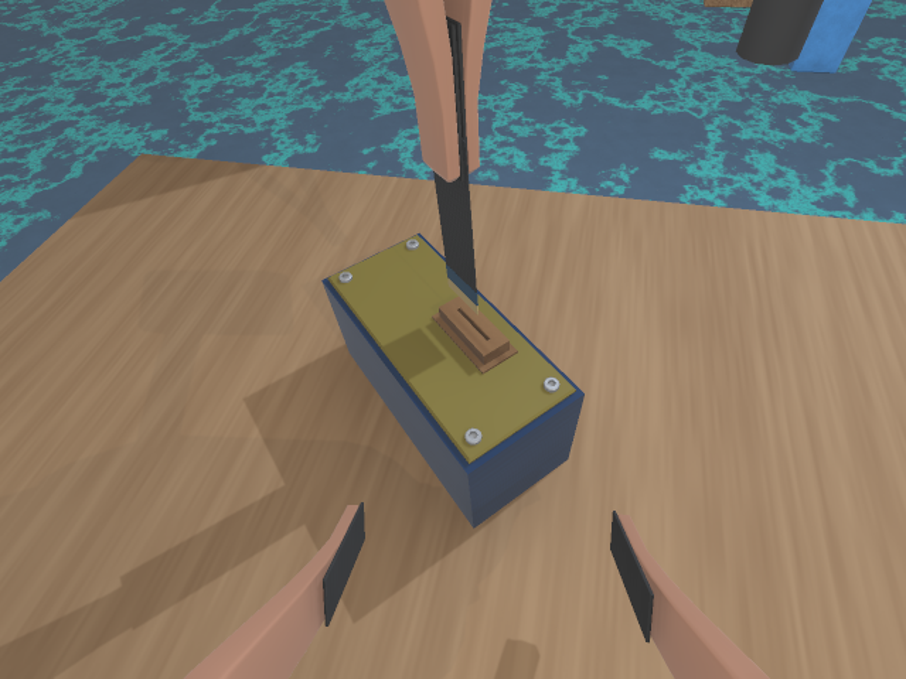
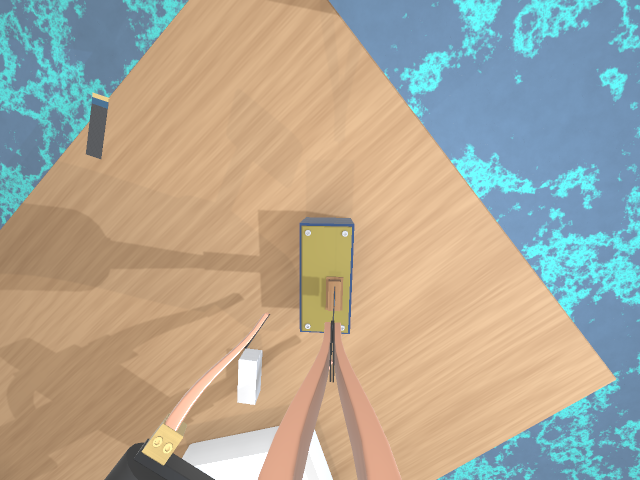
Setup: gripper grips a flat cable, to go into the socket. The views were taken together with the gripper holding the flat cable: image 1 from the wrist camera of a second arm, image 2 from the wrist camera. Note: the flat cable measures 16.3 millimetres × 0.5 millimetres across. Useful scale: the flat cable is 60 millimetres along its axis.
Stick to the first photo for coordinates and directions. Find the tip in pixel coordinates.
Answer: (463, 299)

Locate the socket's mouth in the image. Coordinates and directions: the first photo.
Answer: (472, 323)

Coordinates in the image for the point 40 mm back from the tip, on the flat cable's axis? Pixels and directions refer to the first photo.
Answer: (452, 197)

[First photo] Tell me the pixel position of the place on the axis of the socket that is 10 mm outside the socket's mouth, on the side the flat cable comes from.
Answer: (471, 303)

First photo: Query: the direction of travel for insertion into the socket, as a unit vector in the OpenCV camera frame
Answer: [0.06, 0.62, 0.78]

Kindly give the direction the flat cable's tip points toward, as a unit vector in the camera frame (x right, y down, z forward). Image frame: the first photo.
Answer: [0.08, 0.61, 0.79]

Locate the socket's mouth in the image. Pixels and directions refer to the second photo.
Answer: (334, 296)

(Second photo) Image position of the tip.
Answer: (334, 294)

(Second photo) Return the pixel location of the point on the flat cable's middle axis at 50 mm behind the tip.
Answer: (332, 329)

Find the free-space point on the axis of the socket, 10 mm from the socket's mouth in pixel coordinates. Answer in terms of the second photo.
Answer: (334, 301)

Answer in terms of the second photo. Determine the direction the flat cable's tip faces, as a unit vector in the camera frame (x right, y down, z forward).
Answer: [0.08, -0.19, 0.98]

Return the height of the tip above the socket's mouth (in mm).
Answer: 7.2 mm

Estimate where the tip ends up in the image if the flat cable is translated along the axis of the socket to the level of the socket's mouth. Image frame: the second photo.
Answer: (334, 290)

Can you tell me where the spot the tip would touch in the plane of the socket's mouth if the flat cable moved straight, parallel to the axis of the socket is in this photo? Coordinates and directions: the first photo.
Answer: (464, 313)

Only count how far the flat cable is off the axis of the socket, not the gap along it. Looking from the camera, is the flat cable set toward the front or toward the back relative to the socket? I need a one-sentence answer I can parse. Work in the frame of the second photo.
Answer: It is set toward the front.

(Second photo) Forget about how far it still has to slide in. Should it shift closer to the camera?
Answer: No

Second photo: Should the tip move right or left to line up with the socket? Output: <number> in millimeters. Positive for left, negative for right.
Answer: 0.3

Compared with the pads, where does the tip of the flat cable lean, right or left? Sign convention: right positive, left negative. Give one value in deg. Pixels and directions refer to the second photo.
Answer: 1

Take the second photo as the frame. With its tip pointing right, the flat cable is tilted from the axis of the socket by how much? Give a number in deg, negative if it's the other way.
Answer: 1
